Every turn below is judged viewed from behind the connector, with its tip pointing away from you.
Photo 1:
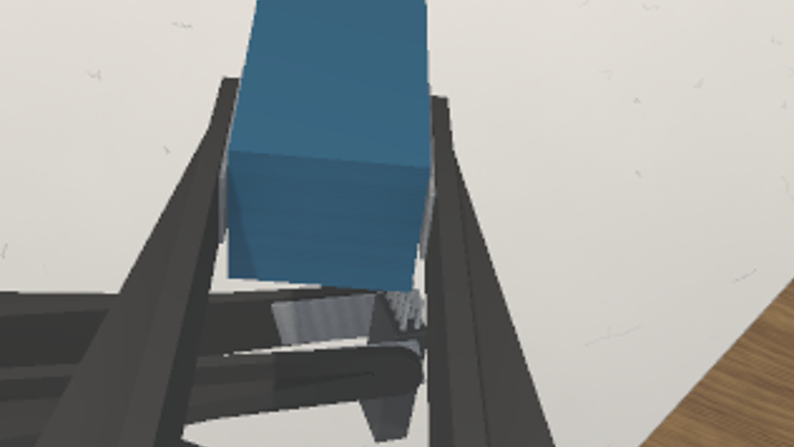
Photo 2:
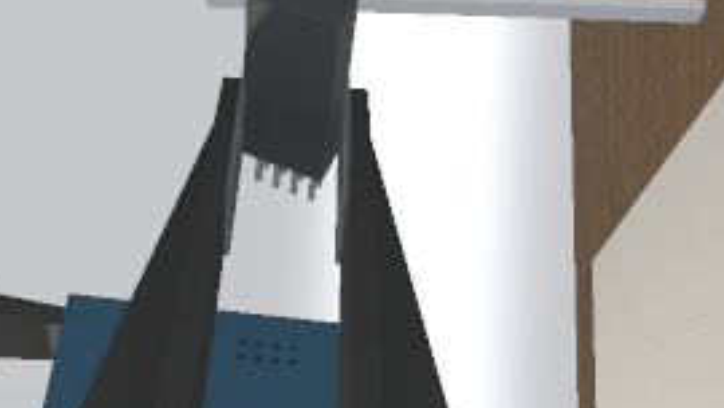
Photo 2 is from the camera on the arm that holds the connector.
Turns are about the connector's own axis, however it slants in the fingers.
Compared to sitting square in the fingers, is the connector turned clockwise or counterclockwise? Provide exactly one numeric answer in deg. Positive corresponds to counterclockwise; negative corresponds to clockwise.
-19.6
